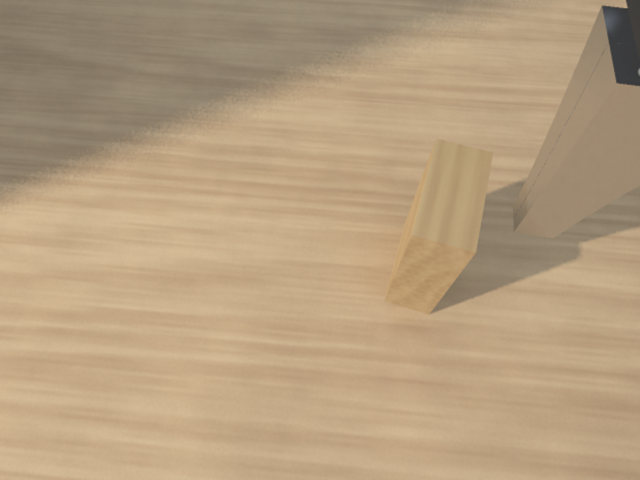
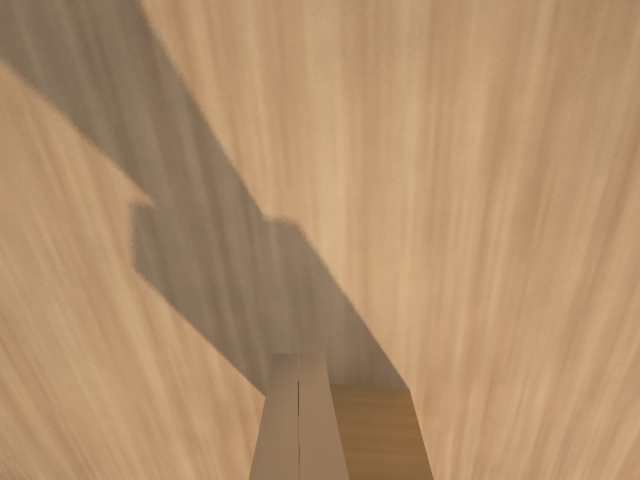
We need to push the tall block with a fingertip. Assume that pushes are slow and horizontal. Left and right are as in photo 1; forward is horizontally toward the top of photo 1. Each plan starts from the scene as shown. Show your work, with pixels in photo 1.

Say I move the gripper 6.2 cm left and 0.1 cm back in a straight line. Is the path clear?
Path of the gripper's tip: (531, 223) to (397, 224)
Height above the table: 2.6 cm to 2.6 cm
After 2.1 cm, a finger hits the tall block at (492, 152).
Answer: No

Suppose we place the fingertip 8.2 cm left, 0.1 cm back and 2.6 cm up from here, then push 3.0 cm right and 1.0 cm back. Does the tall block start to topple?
Center of mass: (432, 235)
Path: (359, 192) to (435, 213)
The push is 5.3 cm up, and the edge of the base is 1.1 cm past the center of mass.
Tipping takes table friction over about 0.2, and most tables have more.
Answer: Yes
